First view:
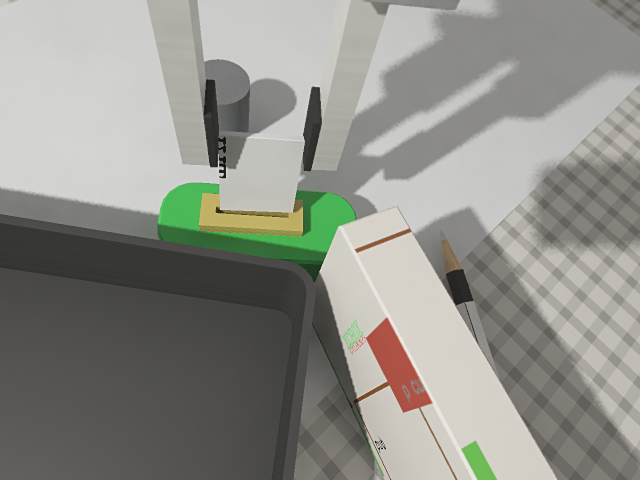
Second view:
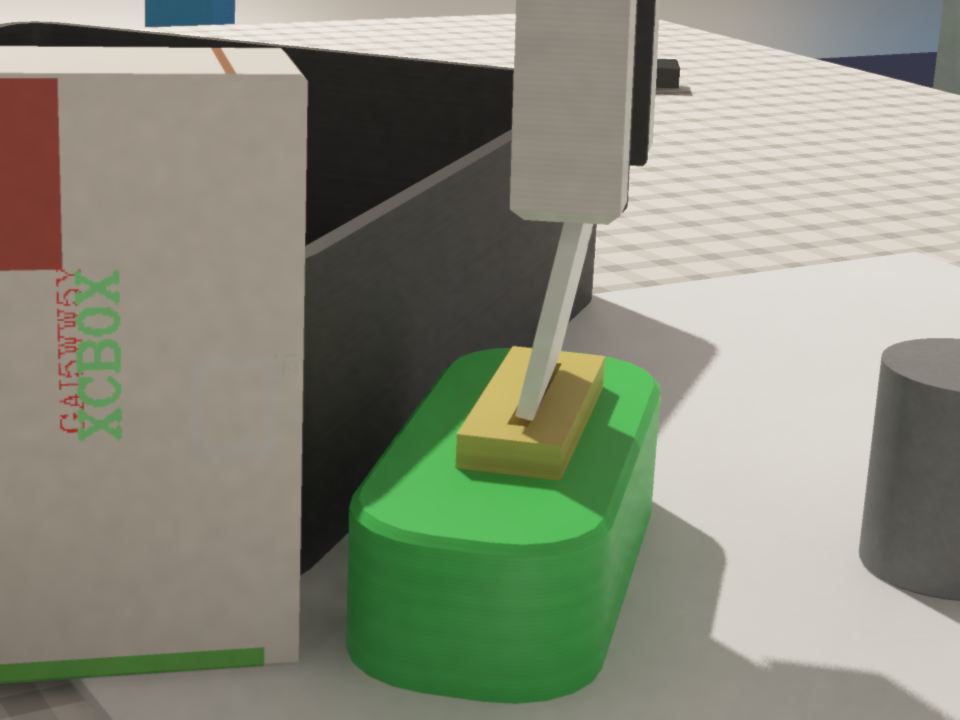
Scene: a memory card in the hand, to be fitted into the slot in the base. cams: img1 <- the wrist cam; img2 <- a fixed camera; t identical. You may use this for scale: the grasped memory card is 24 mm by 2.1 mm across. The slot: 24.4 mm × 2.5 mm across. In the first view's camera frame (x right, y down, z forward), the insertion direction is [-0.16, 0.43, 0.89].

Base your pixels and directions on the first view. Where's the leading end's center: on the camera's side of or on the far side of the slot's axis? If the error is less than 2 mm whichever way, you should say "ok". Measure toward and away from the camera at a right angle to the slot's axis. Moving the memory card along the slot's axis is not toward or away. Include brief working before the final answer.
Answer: The first view: leading end at (256, 209), slot at (252, 212)
The second view: leading end at (538, 385), slot at (535, 392)
Let g be the gap along the axis, d the offset away from the first view's camera, and s the offset to the right in the first view
s ≈ 1.3 mm
In the first view it looks 1.1 mm out along the axis: 0.49 g + 0.87 d - 0.01 s = 1.1
In the second view it looks 0.9 mm out along the axis: 0.94 g - 0.06 d - 0.32 s = 0.9
Solving: g = 1.4 mm, d = 0.5 mm
Answer: ok

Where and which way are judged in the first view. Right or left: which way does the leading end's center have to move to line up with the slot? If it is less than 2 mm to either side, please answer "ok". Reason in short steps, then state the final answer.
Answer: Leading end at (256, 209), slot at (252, 212)
Gap along the axis ≈ 1.4 mm
Pushed straight in, it lands at (256, 211)
Its miss has a component of 3.9 px right
Scale that way ≈ 3.0 px/mm
Offset = 3.9 / 3.0 = 1.3 mm
Answer: ok

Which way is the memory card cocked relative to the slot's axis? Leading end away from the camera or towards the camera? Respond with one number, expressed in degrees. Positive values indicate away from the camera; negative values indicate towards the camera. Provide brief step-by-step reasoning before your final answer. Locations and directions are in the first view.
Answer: If it were straight, the memory card would be seen about 30° from end-on
It's seen about 40° from end-on
Its rear end leans 40 - 30 = 10° away from the camera, so its leading end points towards the camera
Answer: -10

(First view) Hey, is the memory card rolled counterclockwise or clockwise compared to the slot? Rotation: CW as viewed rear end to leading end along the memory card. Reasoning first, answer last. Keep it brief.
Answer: Across its leading end, its midline runs from (220, 207) to (292, 210)
Matched to the slot, that would run from (220, 206) to (292, 211)
So it's rolled about 2° counterclockwise
Answer: Counterclockwise
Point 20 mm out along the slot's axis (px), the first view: (254, 179)
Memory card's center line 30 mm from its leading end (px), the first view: (261, 141)
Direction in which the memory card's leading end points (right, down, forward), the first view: [-0.16, 0.59, 0.79]
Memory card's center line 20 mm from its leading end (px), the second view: (577, 230)
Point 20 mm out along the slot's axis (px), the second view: (544, 233)
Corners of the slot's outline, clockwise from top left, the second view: (542, 361), (562, 363), (527, 426), (506, 424)
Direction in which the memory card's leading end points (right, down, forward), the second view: [-0.22, 0.91, 0.35]
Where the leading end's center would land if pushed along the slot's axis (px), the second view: (537, 396)
